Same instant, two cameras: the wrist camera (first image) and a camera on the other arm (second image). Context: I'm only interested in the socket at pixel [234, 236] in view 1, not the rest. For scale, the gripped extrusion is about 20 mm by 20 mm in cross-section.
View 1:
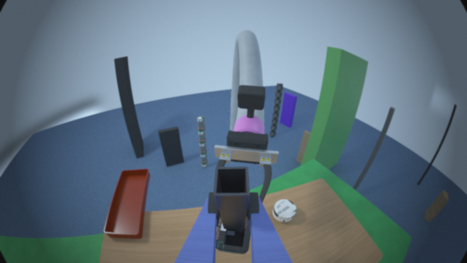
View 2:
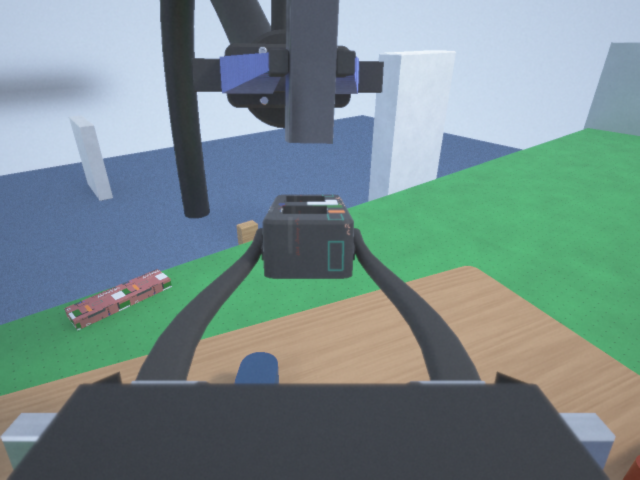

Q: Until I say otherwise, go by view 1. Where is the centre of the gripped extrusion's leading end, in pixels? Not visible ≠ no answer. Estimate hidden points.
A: (234, 218)
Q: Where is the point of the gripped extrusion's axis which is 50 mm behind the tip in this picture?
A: (232, 194)
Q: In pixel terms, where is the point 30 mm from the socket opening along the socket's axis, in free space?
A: (234, 231)
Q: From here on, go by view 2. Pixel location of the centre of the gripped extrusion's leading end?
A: (308, 142)
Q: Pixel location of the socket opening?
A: (305, 198)
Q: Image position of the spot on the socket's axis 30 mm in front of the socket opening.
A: (305, 138)
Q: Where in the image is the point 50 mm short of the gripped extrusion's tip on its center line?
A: (311, 22)
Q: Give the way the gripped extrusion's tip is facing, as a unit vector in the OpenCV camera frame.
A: [-0.03, 0.96, 0.28]
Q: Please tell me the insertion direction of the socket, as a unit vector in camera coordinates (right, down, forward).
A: [0.00, 0.97, 0.24]
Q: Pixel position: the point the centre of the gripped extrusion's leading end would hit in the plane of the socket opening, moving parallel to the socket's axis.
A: (308, 202)
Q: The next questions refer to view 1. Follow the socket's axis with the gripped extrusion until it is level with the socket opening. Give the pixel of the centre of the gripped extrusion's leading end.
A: (234, 226)
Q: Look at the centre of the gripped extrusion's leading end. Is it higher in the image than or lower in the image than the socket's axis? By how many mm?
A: higher, 12 mm
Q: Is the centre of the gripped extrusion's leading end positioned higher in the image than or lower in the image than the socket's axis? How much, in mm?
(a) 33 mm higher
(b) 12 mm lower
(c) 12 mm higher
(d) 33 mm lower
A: c
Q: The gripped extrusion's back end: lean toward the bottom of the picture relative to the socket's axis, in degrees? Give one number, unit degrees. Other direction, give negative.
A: -3
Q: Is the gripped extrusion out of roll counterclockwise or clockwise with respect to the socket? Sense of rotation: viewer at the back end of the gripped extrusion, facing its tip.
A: counterclockwise
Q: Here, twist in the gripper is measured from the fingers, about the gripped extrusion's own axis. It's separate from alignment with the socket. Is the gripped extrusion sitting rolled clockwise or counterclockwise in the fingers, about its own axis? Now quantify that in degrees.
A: 0°
